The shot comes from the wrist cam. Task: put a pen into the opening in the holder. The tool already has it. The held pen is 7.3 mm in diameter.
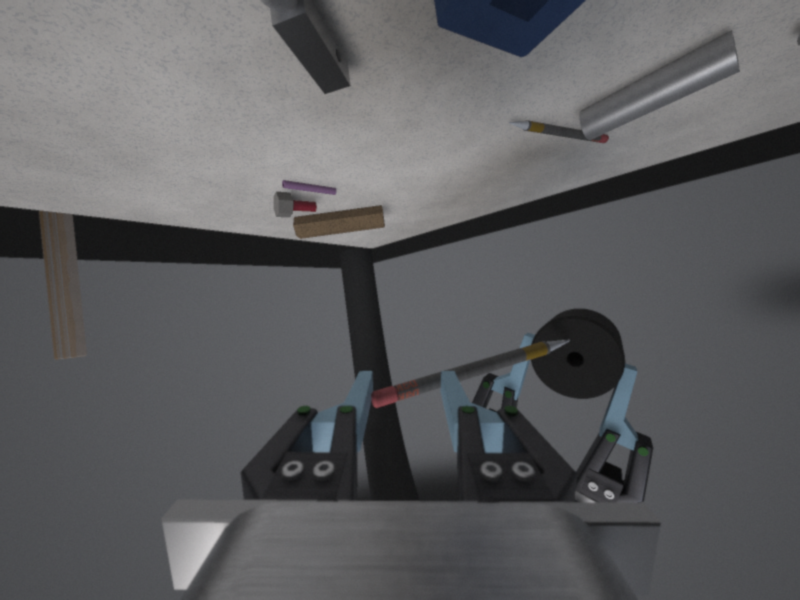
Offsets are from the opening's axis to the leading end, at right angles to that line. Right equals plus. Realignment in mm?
3.1 mm
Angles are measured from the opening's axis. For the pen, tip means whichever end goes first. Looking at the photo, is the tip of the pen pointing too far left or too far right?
It's pointing too far right.
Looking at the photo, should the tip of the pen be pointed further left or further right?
It should be pointed further left.
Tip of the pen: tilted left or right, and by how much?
Right by 37°
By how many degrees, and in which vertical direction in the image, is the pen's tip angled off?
9° up
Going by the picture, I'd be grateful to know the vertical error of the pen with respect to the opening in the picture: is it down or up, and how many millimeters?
Up, 10.6 mm
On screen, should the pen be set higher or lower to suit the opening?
lower
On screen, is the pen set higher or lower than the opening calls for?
higher
